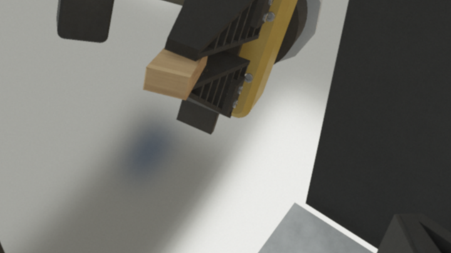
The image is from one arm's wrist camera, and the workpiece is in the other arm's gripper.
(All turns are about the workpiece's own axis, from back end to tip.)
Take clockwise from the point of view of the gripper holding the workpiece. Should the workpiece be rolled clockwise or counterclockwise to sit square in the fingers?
counterclockwise
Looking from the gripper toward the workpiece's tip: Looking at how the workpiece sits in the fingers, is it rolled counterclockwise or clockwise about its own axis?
clockwise
